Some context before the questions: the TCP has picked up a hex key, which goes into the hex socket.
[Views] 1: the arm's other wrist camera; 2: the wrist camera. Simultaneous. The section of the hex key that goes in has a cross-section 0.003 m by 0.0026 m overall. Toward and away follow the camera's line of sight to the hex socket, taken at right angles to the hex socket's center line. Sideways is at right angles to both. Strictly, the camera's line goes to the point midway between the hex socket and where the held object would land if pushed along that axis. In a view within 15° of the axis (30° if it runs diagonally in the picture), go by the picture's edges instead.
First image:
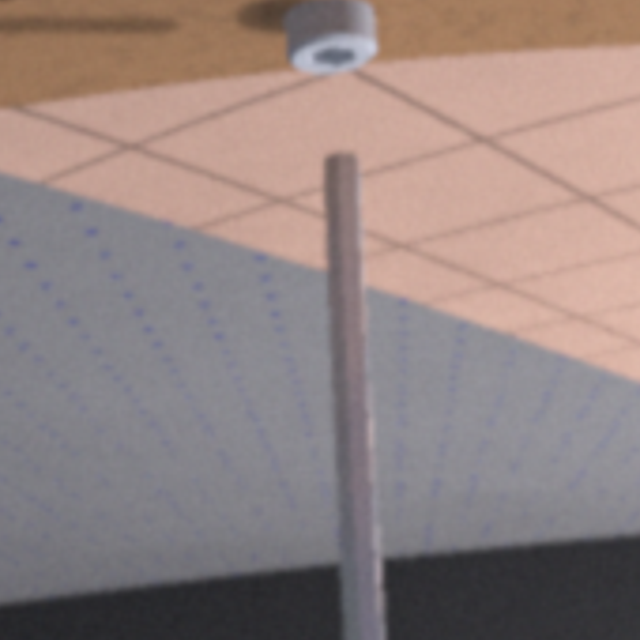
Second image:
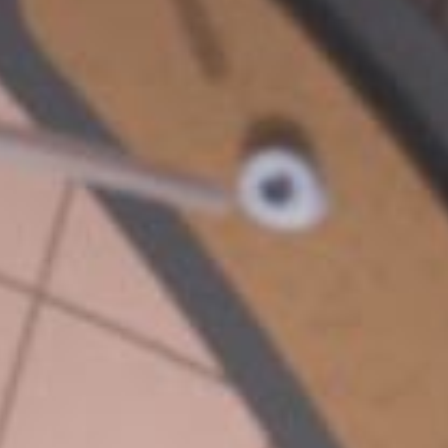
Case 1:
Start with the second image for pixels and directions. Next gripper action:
Swing the hex key's tail end 4° toward the bottom of the picture, pivoting on its tip. Turn it 8° clockwise, as seen from its tail end. Move the hex key 2.0 mm toward the top of the picture and 1.8 mm to the near side. Then guide it straight in.
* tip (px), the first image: [341, 157]
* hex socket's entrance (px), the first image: [332, 57]
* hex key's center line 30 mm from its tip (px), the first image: [358, 534]
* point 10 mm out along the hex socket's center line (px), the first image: [341, 175]
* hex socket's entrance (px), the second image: [275, 186]
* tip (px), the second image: [217, 198]
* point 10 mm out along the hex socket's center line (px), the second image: [228, 176]
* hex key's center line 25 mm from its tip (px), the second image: [55, 154]
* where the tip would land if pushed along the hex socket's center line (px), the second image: [253, 204]
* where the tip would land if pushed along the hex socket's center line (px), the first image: [334, 70]
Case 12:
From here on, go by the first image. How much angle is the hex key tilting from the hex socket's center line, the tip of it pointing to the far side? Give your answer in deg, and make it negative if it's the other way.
3
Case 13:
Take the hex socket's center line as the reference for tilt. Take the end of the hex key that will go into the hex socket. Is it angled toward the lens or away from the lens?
Away from the lens
